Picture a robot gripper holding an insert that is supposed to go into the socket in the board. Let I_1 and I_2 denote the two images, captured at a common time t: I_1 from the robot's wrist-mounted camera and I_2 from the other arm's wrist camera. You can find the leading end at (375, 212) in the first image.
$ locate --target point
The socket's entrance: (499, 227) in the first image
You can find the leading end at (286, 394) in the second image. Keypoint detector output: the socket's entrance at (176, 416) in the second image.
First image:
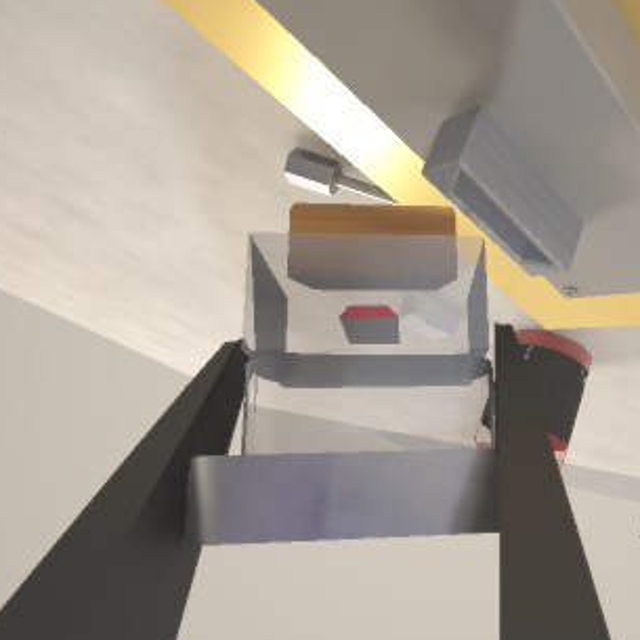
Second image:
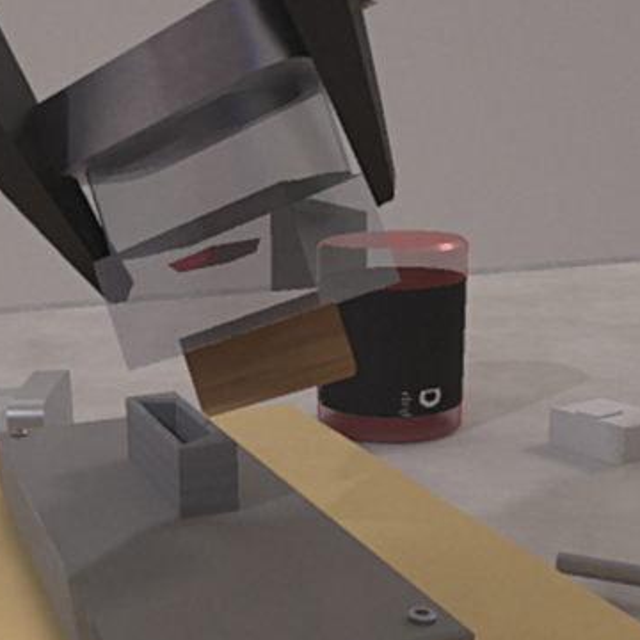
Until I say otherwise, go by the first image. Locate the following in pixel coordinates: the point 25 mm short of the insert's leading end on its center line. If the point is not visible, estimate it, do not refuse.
(374, 324)
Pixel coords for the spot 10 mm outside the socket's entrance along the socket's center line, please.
(485, 265)
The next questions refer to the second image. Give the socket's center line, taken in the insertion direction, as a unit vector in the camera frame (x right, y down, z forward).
[0.06, 0.96, 0.28]
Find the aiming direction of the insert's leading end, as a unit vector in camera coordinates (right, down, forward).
[0.31, 0.95, 0.02]
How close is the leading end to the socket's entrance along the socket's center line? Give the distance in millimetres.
8 mm
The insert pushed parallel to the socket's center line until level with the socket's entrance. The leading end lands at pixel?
(286, 435)
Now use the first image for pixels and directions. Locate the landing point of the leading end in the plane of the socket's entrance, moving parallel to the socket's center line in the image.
(388, 181)
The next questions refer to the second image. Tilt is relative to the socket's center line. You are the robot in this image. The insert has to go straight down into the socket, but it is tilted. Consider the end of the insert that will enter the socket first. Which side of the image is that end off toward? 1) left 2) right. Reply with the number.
2
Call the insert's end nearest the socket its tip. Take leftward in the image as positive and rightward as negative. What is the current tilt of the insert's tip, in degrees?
-16°
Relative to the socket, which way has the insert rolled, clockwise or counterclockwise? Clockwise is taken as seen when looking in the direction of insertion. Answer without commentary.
Counterclockwise
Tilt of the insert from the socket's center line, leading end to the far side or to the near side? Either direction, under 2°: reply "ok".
Near side
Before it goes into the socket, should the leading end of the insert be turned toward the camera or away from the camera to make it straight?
away
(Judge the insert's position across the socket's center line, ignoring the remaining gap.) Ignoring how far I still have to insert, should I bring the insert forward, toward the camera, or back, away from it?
I should bring it back.
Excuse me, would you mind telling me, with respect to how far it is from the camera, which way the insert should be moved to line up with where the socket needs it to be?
Farther from the camera
